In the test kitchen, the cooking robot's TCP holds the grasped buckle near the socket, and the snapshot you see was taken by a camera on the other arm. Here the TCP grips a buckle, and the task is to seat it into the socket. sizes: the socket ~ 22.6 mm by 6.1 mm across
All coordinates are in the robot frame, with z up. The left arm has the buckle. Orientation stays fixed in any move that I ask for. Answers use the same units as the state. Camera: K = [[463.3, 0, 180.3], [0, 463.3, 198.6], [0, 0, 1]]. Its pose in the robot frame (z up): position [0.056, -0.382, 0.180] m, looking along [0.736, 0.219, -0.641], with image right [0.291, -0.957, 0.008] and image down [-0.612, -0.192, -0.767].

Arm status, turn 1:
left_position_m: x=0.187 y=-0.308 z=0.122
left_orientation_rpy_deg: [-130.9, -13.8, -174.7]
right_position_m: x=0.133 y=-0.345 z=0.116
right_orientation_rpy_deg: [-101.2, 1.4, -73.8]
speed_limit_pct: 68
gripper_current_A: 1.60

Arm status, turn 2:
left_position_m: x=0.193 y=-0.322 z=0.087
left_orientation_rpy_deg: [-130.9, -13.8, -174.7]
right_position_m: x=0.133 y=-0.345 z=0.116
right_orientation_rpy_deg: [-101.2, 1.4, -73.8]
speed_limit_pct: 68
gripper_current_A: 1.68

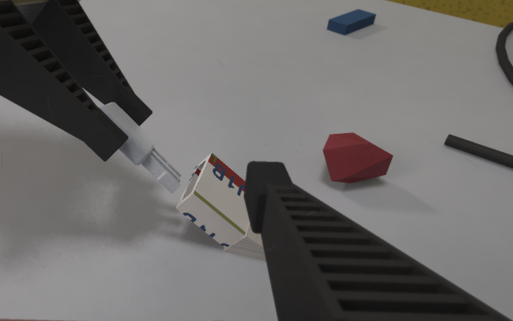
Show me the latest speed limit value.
68%

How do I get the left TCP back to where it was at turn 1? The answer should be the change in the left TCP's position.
x=-0.006 y=0.014 z=0.035

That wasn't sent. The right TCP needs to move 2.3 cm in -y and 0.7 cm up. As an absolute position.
x=0.133 y=-0.368 z=0.123
